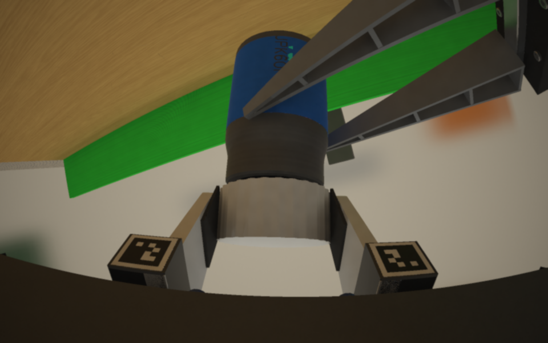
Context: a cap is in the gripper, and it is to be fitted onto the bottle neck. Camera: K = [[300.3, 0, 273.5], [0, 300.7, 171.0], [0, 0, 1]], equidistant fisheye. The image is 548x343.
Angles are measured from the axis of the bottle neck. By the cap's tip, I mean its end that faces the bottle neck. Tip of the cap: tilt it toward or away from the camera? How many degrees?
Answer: Toward, 2°
